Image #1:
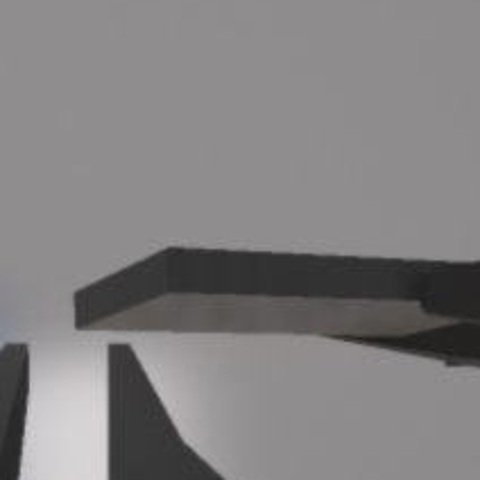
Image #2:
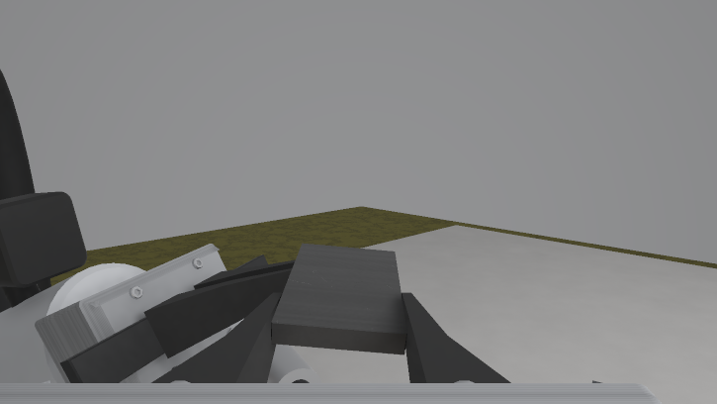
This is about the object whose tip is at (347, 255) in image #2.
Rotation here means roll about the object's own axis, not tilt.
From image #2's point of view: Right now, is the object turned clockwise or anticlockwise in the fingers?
clockwise
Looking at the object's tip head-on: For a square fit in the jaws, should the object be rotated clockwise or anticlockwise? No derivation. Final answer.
clockwise
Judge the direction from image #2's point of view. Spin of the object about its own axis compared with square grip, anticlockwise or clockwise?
clockwise
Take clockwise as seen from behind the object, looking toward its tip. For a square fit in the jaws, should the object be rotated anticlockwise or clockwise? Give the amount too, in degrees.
anticlockwise, 5°
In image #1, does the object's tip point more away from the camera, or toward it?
toward
